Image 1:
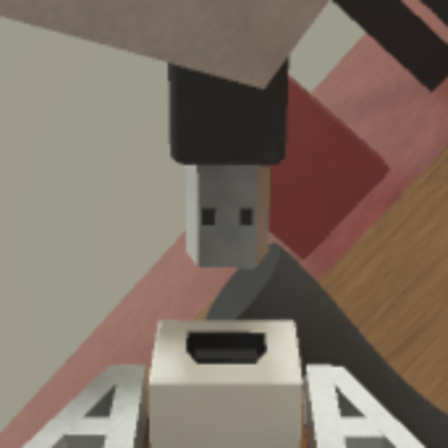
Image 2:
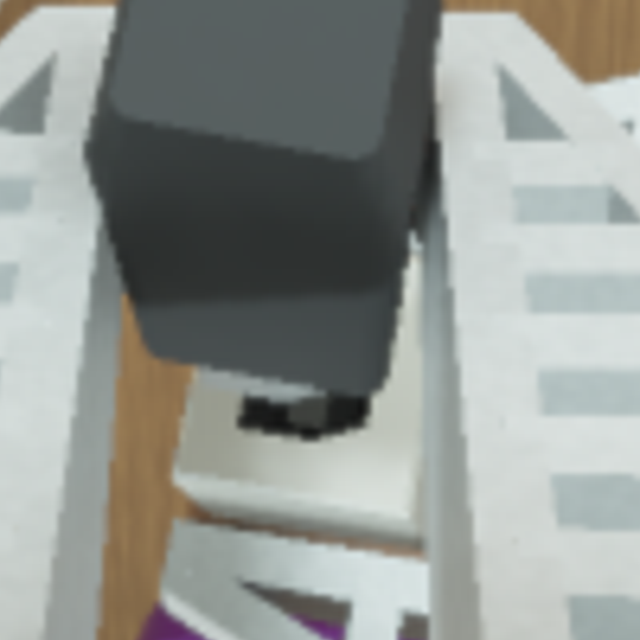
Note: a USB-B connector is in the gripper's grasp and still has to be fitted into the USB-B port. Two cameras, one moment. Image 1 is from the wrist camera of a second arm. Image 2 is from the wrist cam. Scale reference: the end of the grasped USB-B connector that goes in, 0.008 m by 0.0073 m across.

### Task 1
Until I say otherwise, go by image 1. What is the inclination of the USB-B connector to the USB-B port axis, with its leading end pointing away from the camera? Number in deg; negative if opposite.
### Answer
+9
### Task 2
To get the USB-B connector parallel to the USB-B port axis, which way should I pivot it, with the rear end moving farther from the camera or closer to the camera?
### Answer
Farther
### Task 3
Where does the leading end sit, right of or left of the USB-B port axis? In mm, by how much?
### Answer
0 mm
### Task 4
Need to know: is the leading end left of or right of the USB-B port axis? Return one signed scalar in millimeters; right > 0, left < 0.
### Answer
0
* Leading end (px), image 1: (227, 250)
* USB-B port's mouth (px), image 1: (226, 347)
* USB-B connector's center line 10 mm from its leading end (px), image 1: (227, 158)
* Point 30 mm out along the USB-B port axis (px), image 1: (229, 55)
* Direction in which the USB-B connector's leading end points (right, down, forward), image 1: [-0.03, 0.87, 0.48]
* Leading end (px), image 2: (283, 326)
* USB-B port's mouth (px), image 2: (312, 367)
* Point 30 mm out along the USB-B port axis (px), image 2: (218, 234)
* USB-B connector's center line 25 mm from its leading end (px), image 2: (276, 217)
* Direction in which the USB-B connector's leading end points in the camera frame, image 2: [-0.02, 0.42, 0.91]
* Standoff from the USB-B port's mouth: 11 mm
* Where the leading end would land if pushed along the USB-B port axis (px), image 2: (313, 367)
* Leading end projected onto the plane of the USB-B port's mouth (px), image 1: (226, 347)
